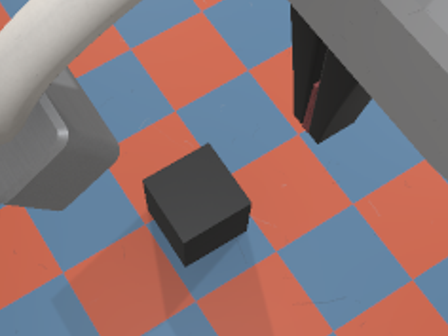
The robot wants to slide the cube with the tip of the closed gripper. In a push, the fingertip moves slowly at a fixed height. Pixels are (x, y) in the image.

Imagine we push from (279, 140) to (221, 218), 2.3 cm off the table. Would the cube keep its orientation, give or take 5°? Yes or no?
No
